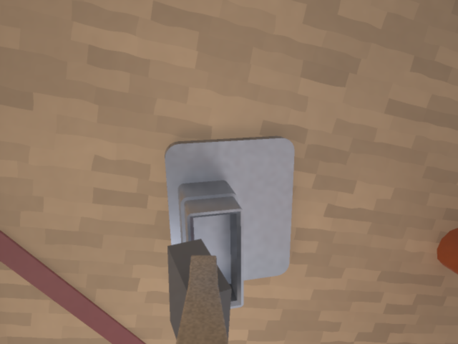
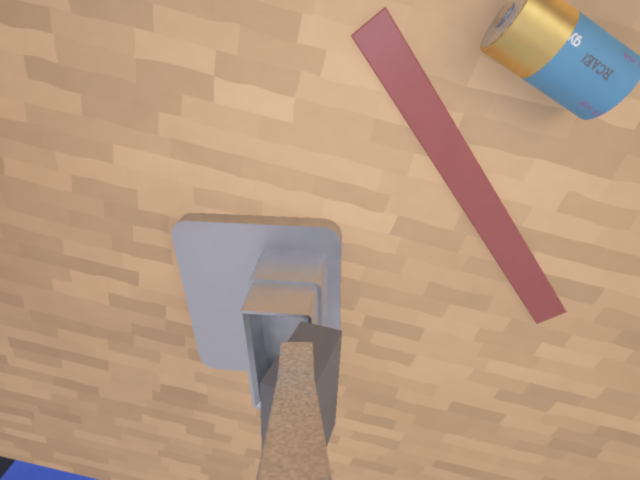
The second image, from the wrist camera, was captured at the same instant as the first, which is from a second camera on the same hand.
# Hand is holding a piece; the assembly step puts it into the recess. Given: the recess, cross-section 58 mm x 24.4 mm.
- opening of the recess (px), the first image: (217, 263)
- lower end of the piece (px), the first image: (184, 281)
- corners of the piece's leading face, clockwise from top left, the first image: (167, 245), (201, 238), (200, 311), (170, 320)
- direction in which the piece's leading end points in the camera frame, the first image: [-0.40, -0.38, 0.84]
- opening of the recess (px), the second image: (279, 366)
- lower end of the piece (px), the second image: (318, 374)
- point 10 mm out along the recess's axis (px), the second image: (274, 384)
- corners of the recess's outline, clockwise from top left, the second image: (247, 317), (303, 321), (307, 409), (259, 404)
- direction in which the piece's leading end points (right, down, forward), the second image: [0.31, -0.36, 0.88]
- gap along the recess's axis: 6.3 mm
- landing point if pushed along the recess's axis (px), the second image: (320, 363)
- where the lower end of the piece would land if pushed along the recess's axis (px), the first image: (184, 274)
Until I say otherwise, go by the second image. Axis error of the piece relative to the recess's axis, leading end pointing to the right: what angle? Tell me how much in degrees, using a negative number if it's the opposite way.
13
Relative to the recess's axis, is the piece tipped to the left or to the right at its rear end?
left
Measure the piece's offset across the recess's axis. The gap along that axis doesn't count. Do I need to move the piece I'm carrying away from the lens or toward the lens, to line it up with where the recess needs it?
I need to move it away from the lens.
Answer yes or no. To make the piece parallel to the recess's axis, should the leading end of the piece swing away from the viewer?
no
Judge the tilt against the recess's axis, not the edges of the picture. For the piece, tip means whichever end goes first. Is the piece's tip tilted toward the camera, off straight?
No.
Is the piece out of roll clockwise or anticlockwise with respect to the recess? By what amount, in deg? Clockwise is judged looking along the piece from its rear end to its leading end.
clockwise, 1 deg
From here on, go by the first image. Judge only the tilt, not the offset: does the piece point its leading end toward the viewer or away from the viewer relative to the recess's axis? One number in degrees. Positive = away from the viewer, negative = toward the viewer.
-10
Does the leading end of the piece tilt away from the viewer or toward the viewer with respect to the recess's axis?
toward
